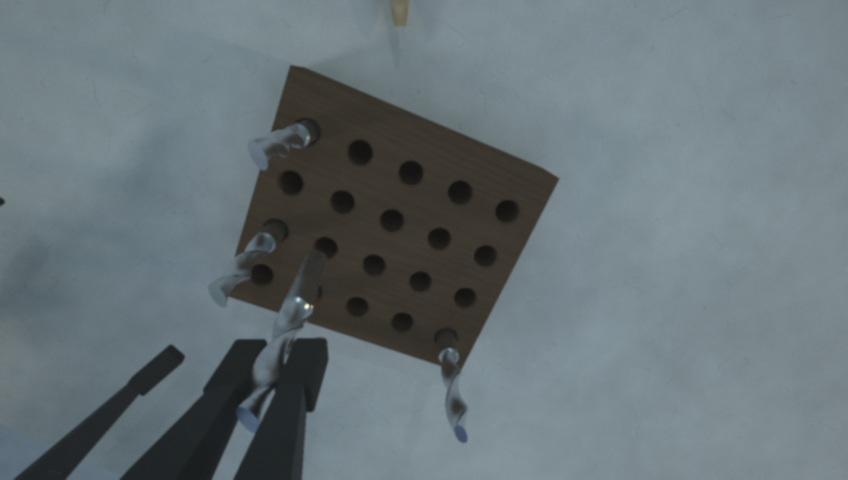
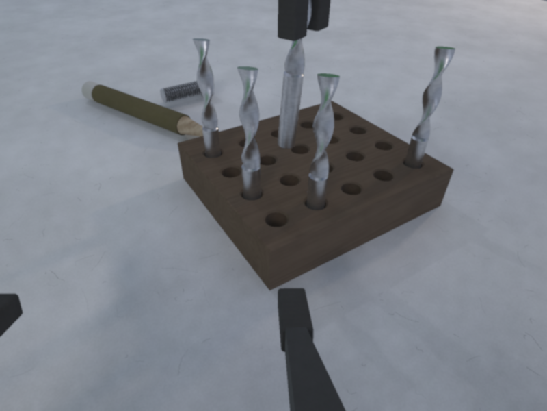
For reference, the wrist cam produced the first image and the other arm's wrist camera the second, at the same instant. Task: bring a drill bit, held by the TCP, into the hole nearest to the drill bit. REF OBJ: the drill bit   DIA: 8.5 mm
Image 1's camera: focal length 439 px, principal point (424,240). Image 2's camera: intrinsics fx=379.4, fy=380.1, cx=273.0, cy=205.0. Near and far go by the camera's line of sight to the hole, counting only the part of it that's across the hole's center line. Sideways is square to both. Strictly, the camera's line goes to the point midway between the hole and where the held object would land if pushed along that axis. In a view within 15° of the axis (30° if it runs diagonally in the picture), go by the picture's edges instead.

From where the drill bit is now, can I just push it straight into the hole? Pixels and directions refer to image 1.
No. Tilt the drill bit's rear end 4° toward the viewer, pivoting on its leading end. Move the drill bit 1.3 mm to the right and 2.6 mm away from the viewer. Then slide it straight in.
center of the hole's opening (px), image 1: (325,248)
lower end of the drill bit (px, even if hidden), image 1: (316,258)
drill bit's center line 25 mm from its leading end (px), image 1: (302,292)
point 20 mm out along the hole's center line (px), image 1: (316,267)
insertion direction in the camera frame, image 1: [-0.04, -0.34, 0.94]
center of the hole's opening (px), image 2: (289,179)
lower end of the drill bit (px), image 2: (286,145)
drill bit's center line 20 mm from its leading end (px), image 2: (290,106)
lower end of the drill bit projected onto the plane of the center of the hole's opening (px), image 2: (284,177)
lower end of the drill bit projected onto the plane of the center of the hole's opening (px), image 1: (325,242)

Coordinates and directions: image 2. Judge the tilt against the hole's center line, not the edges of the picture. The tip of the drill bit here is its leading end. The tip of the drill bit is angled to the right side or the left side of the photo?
It is angled to the left side.
